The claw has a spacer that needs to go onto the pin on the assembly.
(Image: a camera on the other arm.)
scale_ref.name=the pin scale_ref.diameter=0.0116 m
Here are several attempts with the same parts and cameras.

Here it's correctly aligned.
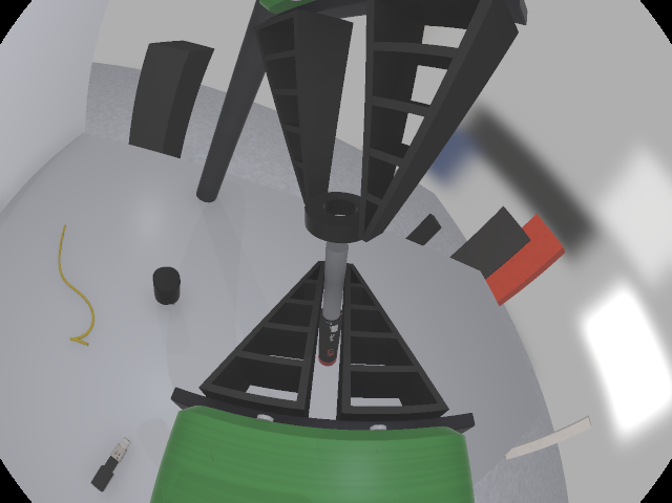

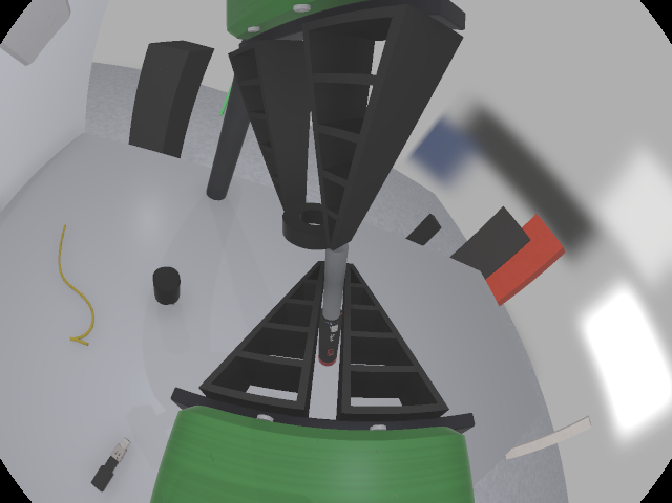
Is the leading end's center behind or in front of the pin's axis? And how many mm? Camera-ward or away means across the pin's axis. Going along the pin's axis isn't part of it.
Behind, 7 mm
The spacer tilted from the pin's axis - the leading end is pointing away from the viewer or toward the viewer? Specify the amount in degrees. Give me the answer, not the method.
Toward, 2°
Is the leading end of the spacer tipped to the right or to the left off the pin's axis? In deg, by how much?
Left, 4°

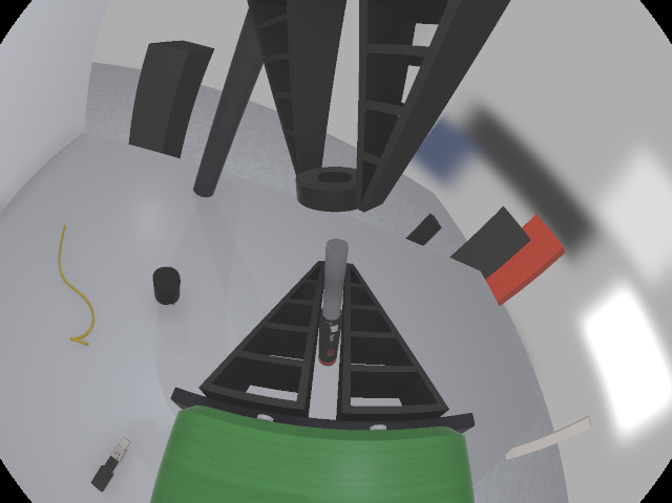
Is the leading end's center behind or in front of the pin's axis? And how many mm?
In front, 3 mm
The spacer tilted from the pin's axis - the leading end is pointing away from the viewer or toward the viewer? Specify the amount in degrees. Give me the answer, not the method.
Toward, 4°
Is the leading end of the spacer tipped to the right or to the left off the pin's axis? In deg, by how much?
Right, 4°

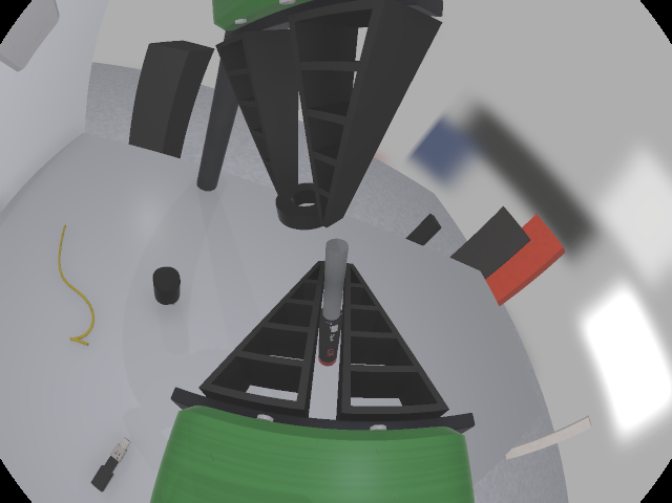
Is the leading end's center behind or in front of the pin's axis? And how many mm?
Behind, 18 mm
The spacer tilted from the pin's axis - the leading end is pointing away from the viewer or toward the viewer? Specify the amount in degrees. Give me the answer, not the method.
Away, 6°
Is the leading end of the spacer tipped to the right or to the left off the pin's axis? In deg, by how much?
Right, 4°

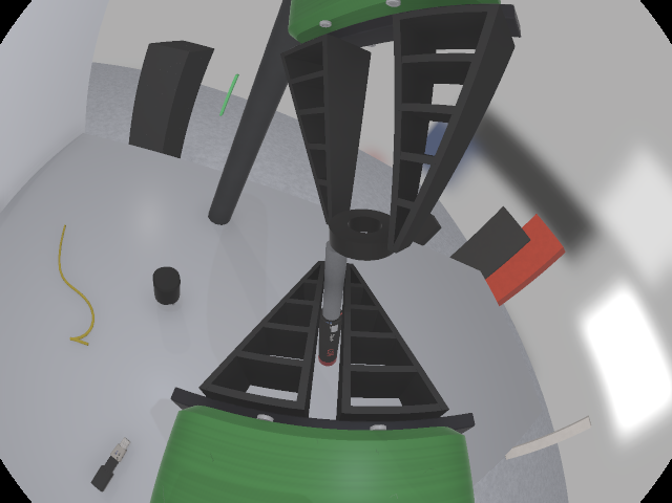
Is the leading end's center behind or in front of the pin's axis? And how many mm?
In front, 5 mm
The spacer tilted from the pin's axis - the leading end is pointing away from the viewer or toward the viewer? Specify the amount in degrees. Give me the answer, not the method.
Toward, 4°
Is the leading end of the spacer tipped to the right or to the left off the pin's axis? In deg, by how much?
Right, 5°

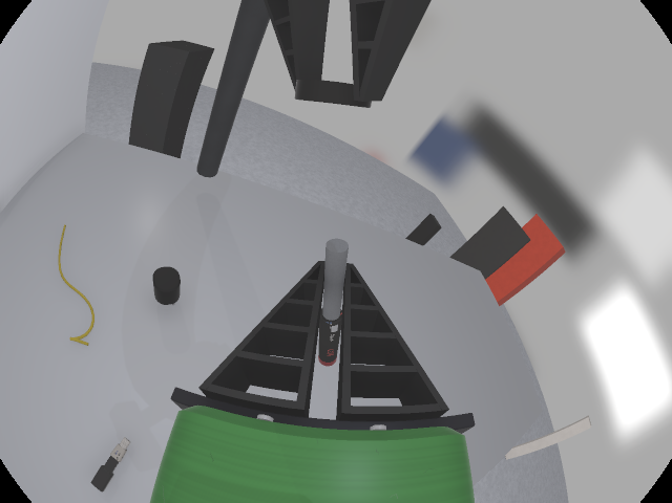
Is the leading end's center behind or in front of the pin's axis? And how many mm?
Behind, 13 mm
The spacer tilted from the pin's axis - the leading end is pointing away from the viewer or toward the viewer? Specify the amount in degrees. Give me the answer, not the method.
Toward, 3°
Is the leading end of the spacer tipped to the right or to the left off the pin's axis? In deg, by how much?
Left, 4°

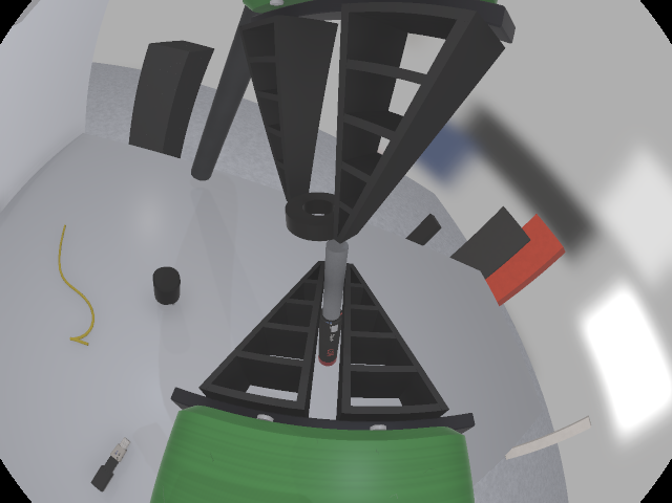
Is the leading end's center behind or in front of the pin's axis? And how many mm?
Behind, 6 mm
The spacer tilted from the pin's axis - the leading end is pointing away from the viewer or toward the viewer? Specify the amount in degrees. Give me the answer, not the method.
Away, 1°
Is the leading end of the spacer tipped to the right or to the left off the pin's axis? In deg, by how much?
0°

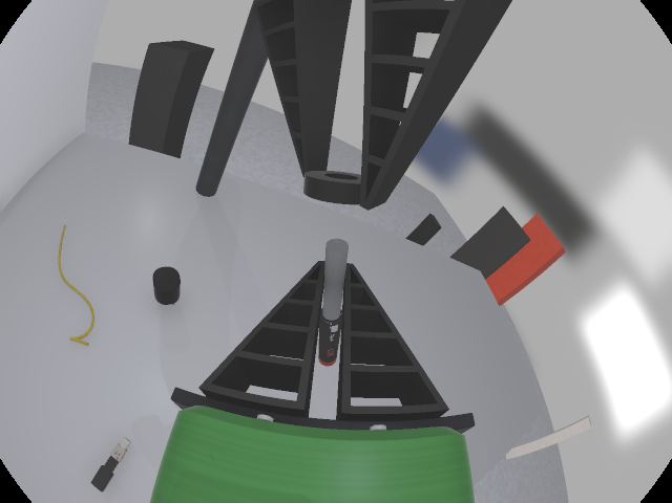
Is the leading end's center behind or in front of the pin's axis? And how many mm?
Behind, 2 mm
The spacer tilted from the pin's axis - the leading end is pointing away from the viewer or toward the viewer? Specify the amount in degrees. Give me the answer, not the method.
Toward, 13°
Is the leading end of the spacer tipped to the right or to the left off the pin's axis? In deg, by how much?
Left, 2°
